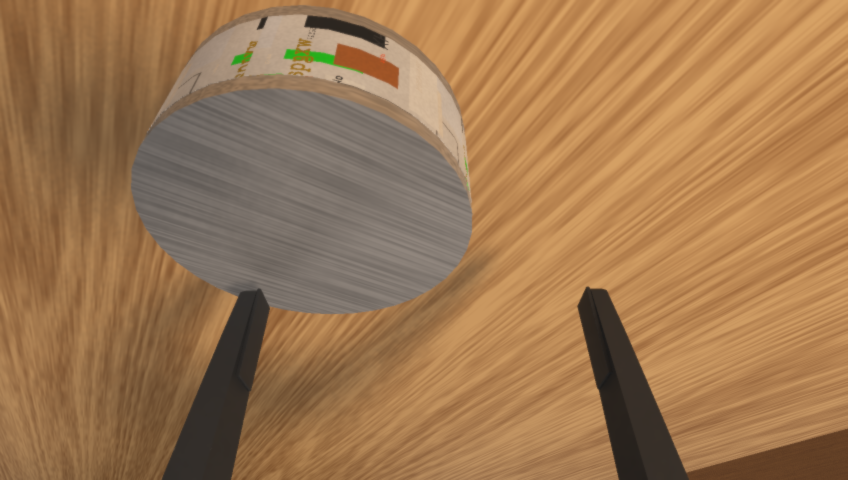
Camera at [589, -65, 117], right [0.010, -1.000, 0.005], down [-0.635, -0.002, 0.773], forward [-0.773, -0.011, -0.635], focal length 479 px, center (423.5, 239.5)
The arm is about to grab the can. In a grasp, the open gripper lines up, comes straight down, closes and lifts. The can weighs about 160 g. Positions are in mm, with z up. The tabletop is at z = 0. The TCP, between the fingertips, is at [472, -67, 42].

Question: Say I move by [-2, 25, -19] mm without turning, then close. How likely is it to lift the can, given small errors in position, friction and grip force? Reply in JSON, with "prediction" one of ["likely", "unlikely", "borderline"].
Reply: {"prediction": "borderline"}

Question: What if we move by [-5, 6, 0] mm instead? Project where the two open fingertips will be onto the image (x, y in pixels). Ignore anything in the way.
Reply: [250, 306] and [557, 304]

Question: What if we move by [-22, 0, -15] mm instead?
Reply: [290, 297] and [555, 295]

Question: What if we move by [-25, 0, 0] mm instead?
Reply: [284, 340] and [560, 338]

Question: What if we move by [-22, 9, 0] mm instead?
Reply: [255, 335] and [536, 333]
